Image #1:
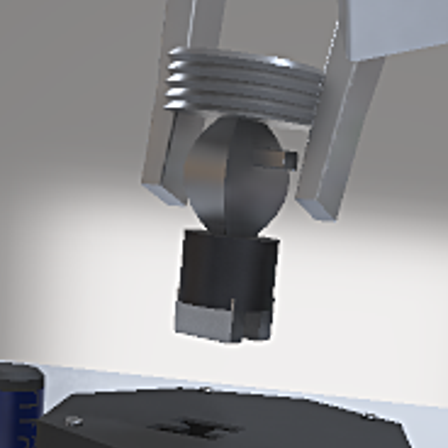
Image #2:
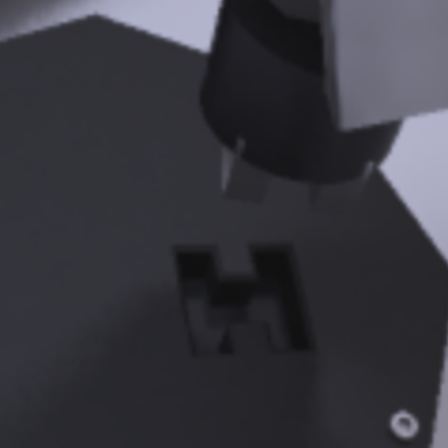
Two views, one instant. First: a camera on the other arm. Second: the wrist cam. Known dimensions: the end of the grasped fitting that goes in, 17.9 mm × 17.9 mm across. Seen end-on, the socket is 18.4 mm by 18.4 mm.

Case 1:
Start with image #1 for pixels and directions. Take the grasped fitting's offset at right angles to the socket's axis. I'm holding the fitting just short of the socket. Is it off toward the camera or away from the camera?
It's off toward the camera.
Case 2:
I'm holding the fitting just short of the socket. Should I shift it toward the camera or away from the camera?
I should shift it away from the camera.
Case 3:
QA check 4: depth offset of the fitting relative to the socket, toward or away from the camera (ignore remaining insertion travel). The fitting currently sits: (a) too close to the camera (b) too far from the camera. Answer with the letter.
a
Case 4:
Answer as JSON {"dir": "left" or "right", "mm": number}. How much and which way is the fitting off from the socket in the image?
{"dir": "right", "mm": 4.8}
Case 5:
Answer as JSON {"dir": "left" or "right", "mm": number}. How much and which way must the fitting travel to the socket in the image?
{"dir": "left", "mm": 4.8}
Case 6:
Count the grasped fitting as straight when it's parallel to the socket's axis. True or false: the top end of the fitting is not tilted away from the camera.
True
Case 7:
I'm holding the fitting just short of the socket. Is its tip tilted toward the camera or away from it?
Away from the camera.
